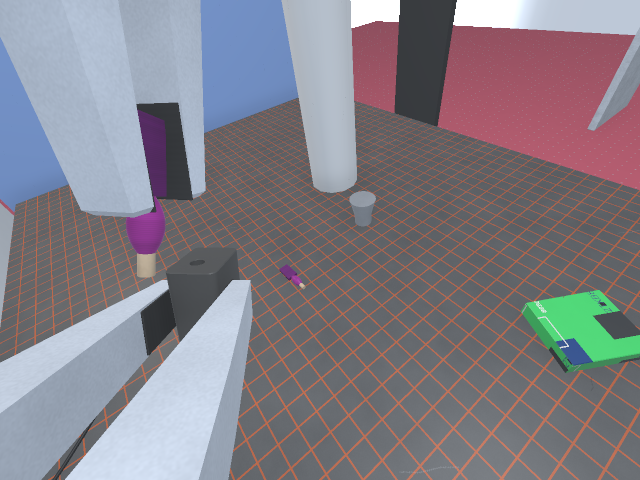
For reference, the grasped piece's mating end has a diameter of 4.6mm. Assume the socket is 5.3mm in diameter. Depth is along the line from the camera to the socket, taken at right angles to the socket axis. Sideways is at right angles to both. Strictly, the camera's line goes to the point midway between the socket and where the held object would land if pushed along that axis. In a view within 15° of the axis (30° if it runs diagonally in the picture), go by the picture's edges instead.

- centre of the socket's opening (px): [197, 262]
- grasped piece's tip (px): [146, 275]
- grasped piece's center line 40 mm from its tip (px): [146, 130]
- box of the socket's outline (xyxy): [189, 259, 205, 265]
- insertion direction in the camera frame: [0.01, 0.94, 0.33]
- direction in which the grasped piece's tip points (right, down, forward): [-0.09, 0.98, 0.16]
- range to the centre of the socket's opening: 11.5 cm
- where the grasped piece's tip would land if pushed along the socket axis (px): [149, 290]
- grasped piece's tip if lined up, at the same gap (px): [195, 249]

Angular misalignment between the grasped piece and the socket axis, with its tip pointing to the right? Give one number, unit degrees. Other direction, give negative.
-10

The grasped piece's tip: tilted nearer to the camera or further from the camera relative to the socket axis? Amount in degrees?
nearer, 6°

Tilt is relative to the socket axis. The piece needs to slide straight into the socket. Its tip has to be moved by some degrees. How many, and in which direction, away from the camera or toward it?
6 degrees, away from the camera.

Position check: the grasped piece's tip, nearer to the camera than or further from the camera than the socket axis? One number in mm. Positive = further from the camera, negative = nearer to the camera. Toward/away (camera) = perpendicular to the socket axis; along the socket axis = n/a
-15.2
